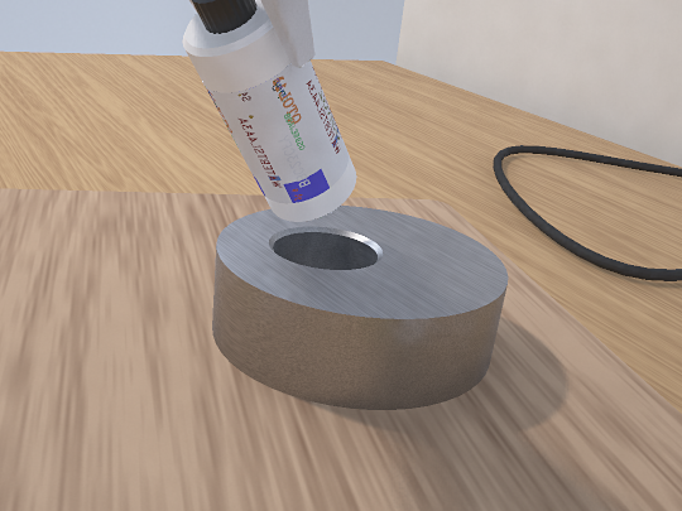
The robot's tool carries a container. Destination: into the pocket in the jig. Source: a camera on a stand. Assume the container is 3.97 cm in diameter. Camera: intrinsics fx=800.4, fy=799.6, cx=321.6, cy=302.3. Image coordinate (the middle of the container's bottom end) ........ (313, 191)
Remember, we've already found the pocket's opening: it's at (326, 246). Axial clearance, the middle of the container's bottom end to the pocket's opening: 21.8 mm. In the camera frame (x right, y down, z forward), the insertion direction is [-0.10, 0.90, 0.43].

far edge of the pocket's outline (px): (327, 228)
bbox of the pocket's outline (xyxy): [273, 228, 378, 268]
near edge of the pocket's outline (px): (324, 267)
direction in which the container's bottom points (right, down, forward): [0.33, 0.61, 0.72]
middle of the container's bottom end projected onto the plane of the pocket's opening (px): (309, 238)
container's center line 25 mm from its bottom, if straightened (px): (319, 133)
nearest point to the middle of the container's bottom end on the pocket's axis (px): (331, 198)
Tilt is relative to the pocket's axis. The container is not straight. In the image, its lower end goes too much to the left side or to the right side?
right
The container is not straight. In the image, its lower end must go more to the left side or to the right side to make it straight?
left
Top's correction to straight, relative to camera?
26.2° away from the camera.
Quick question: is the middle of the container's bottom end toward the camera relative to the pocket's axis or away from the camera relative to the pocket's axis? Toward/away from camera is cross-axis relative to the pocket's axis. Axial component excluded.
away
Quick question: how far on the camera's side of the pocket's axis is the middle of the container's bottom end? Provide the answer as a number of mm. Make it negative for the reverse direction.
-8.2
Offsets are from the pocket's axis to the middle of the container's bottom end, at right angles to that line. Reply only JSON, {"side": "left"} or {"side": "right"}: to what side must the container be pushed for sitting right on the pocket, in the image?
{"side": "right"}
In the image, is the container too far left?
Yes
